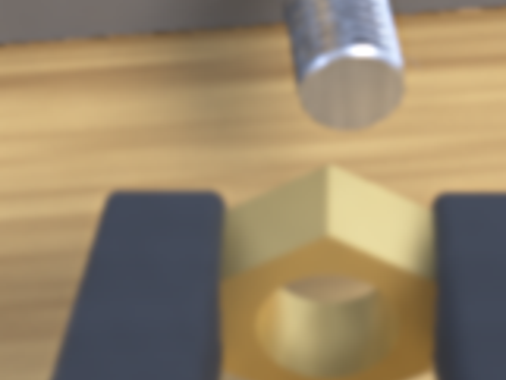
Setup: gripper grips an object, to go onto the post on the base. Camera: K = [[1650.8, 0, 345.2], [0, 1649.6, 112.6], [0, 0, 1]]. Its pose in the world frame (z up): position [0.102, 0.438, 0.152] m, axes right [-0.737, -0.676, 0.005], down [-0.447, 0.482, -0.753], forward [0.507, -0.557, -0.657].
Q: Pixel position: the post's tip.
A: (353, 92)
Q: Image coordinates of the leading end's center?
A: (328, 253)
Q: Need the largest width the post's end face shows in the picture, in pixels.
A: 108 px
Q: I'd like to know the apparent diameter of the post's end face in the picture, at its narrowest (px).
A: 81 px
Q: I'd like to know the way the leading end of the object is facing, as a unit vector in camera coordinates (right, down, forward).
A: [0.00, -0.60, 0.80]
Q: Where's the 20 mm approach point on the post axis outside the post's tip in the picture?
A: (386, 253)
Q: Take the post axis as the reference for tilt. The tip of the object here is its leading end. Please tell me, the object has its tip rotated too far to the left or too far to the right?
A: Too far to the right.
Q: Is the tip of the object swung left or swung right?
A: It's swung right.
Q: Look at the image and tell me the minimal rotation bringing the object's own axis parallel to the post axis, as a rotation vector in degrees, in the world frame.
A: [-3, -4, 7]
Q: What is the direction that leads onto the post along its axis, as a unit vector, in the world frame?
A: [0.77, -0.64, 0.00]
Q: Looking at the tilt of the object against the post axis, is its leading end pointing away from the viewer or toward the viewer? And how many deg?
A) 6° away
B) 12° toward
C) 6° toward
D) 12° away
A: A
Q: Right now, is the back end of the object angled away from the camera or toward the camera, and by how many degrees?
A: Toward the camera, 6 degrees
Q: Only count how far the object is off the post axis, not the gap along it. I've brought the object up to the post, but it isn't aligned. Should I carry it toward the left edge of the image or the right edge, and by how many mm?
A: The right edge, 4.5 mm
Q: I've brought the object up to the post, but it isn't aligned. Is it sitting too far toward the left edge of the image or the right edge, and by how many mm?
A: The left edge, 4.5 mm
